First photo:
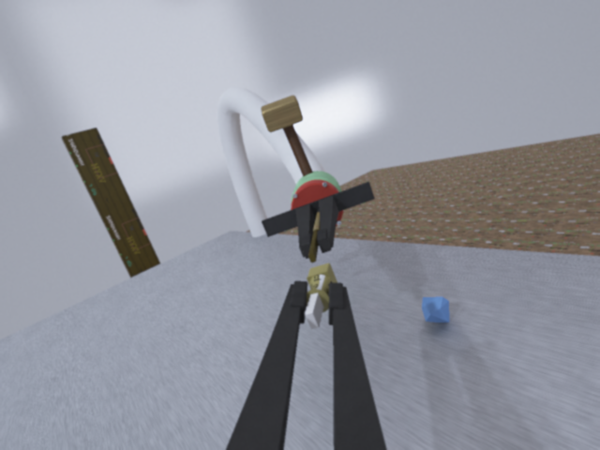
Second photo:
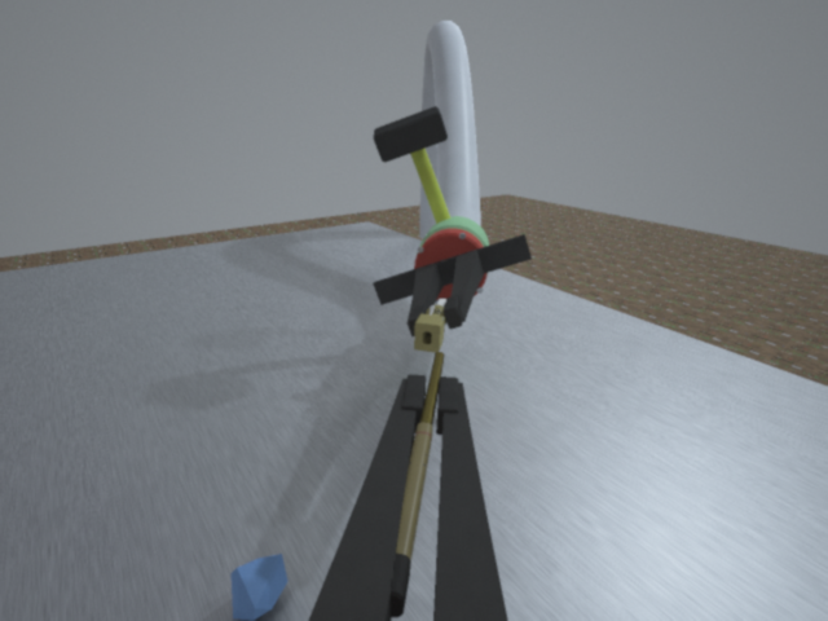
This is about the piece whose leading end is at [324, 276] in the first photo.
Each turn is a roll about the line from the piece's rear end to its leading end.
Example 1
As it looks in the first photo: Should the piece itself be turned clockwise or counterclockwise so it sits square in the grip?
clockwise
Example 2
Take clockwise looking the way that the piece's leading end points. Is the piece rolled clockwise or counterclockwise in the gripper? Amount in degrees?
22.4° counterclockwise
